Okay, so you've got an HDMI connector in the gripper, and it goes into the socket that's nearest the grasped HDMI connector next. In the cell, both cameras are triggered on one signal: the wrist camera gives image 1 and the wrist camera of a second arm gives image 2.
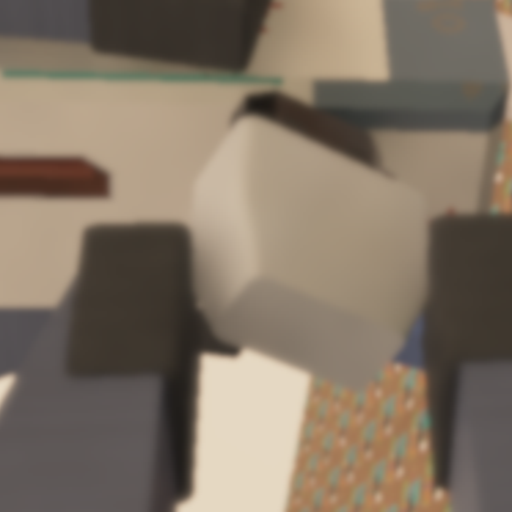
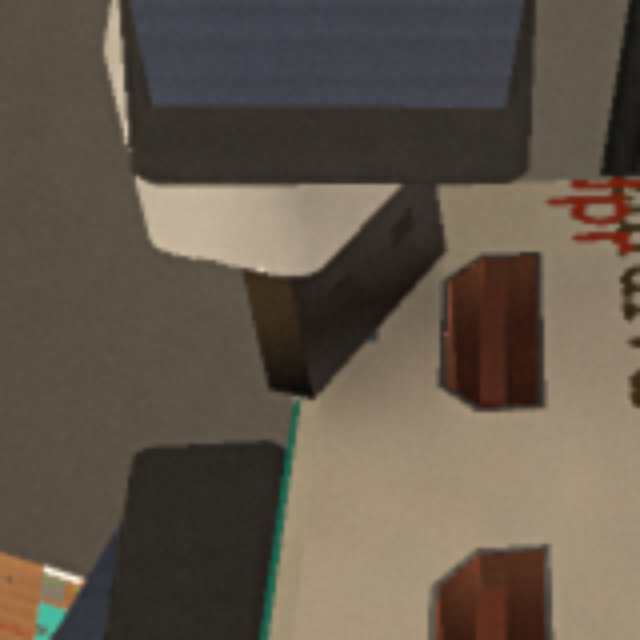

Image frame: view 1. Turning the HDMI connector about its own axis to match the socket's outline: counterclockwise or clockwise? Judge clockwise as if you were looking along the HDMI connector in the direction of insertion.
counterclockwise
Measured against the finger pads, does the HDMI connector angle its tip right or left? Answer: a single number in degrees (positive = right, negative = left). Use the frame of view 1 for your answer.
1
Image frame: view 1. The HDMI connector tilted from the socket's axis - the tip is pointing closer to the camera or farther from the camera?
farther
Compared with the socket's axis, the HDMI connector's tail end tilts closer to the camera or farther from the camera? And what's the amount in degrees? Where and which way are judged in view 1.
closer, 3°
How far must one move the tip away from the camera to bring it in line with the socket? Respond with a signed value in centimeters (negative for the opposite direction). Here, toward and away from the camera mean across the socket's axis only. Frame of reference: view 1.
0.8
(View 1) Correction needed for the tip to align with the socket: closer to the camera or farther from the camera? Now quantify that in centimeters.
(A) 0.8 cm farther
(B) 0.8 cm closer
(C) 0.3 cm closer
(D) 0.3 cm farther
A
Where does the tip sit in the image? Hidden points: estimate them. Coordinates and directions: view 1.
x=313, y=128
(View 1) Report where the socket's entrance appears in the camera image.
x=314, y=181
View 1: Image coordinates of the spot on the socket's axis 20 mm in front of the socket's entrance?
x=318, y=342
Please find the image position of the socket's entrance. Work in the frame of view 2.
x=492, y=329
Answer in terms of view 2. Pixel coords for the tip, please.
x=348, y=318
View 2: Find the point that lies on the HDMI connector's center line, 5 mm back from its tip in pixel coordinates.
x=333, y=241
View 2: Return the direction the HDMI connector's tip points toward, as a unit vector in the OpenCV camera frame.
[0.06, 0.84, 0.54]
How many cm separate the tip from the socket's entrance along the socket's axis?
0.2 cm
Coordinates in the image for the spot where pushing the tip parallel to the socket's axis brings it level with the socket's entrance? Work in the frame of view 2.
x=350, y=342
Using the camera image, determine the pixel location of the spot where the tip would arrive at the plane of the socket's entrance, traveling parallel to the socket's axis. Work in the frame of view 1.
x=312, y=117
